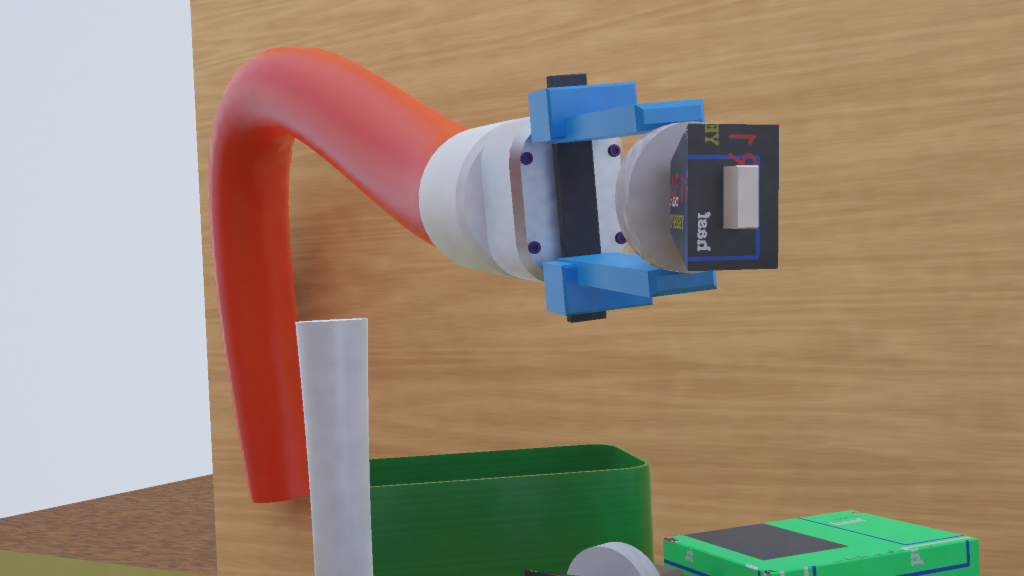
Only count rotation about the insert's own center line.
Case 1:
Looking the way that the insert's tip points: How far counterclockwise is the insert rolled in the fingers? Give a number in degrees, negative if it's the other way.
4.9

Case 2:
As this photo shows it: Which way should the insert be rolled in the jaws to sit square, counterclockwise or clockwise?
counterclockwise

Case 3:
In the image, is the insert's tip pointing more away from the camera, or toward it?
toward

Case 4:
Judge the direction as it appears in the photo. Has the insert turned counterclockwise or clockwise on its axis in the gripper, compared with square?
clockwise

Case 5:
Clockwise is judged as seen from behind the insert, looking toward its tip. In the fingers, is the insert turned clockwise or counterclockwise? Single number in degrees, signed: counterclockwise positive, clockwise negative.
4.9
